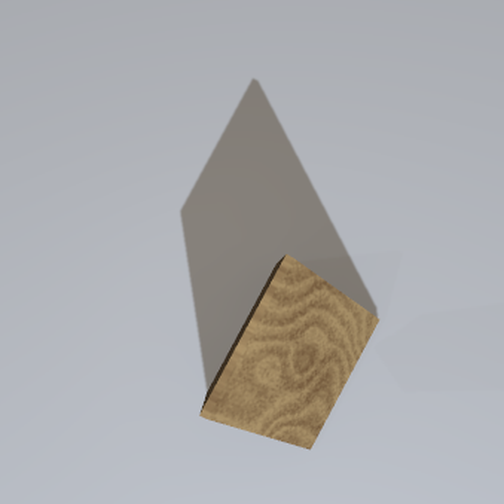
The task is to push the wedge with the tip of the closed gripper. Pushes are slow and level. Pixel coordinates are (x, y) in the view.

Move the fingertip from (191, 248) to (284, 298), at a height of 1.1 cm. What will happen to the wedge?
It slides, and turns clockwise by about 30° (seen from above).

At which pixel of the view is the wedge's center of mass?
(280, 350)

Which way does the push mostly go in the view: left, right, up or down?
right
